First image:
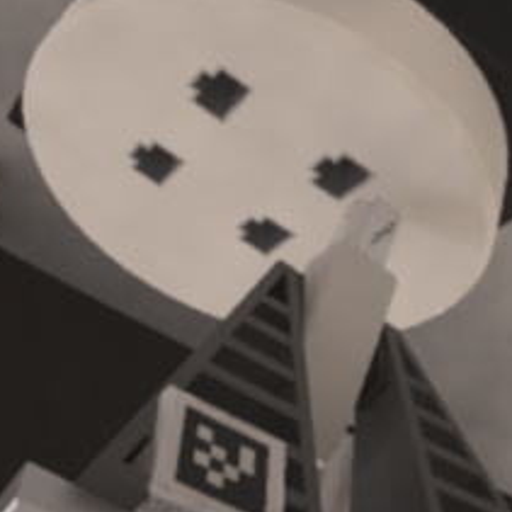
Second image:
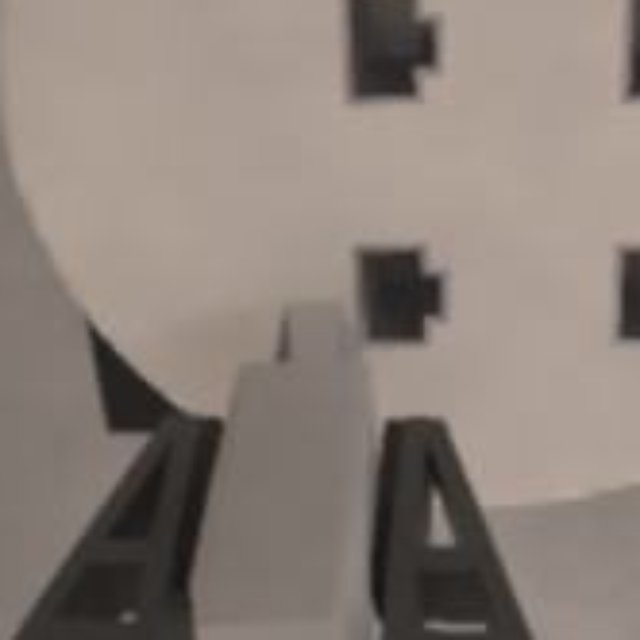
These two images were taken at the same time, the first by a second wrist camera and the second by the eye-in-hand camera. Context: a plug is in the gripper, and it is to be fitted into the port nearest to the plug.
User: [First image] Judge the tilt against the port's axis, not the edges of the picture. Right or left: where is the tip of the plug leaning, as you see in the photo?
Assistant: right
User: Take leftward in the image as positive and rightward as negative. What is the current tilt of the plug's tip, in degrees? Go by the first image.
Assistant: -3°
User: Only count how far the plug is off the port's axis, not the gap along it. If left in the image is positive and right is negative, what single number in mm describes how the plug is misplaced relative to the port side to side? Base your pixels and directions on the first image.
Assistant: -8.7 mm
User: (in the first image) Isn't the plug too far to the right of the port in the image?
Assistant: Yes
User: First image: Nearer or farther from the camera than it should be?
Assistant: farther
